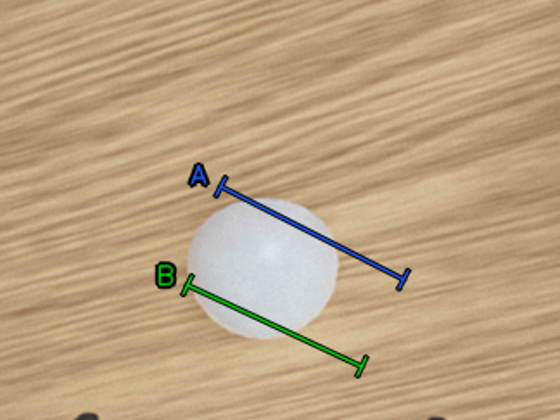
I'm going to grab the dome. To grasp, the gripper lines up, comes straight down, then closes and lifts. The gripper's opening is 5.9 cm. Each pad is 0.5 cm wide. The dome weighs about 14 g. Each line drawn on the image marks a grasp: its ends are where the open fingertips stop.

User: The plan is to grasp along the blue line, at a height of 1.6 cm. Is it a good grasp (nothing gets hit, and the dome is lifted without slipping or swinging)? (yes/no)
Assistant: no
